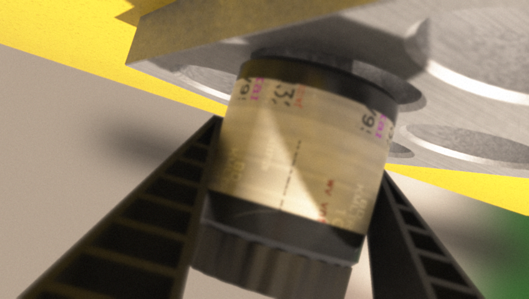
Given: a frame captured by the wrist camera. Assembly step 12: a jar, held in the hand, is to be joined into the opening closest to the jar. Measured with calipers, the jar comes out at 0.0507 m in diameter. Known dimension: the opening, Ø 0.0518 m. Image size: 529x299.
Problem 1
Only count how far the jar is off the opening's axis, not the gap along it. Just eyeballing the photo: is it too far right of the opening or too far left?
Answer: It's too far left.
